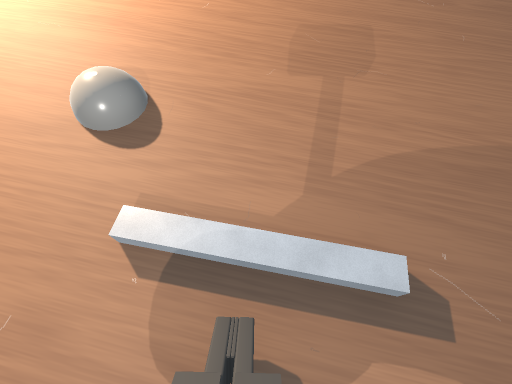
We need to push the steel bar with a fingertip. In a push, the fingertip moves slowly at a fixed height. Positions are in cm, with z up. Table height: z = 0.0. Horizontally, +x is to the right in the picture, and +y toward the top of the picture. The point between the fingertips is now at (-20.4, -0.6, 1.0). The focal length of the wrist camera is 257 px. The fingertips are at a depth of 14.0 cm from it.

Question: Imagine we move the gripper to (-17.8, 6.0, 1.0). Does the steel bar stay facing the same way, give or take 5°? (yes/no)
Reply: no

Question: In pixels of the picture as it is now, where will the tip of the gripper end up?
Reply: (278, 217)

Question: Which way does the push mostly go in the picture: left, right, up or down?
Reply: up

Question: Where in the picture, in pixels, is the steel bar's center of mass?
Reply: (254, 248)
